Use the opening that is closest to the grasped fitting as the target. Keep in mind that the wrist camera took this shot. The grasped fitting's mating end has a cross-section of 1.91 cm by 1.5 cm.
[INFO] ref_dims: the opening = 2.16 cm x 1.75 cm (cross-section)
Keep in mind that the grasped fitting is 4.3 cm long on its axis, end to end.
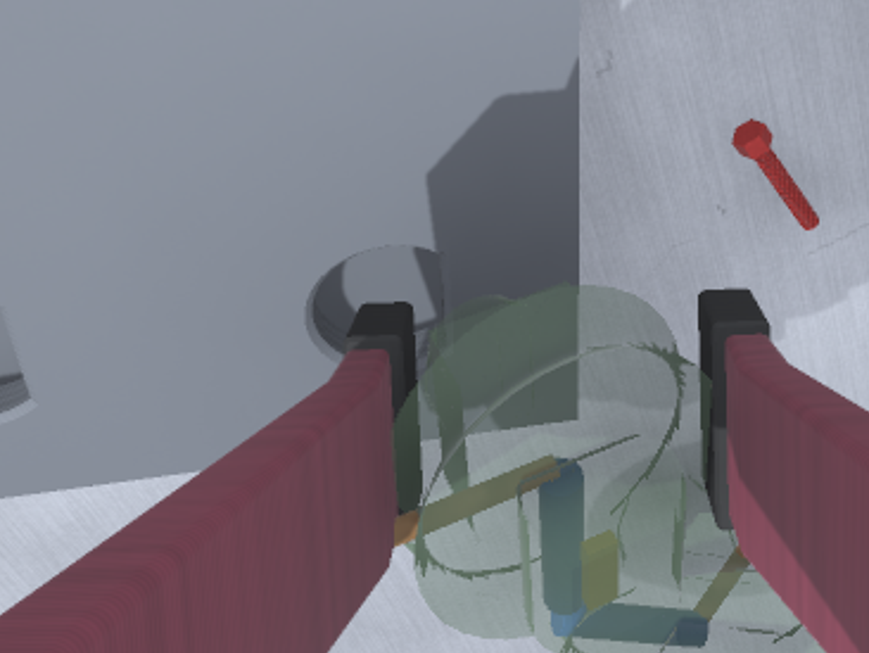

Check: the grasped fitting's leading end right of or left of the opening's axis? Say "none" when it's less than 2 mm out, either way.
Right
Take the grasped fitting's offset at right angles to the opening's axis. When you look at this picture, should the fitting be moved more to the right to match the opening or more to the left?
left
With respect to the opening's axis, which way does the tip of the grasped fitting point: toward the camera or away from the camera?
Toward
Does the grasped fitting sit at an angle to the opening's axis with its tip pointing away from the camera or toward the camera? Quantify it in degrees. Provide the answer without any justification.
Toward, 2 degrees
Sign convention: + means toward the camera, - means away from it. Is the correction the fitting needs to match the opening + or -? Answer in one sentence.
The correction is +.
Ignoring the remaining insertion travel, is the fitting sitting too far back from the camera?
Yes.
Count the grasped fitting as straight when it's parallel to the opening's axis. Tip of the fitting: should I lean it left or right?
Right.
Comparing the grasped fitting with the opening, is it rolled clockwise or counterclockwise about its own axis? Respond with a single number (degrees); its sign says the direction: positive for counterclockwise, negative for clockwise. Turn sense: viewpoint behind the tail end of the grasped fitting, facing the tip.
1
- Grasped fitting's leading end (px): (476, 334)
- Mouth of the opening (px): (394, 312)
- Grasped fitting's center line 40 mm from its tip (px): (616, 569)
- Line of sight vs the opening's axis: 44 degrees
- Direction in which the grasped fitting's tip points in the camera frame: [-0.44, -0.53, 0.72]
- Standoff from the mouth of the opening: 2.8 mm
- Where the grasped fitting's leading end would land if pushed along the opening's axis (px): (473, 320)
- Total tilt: 16 degrees
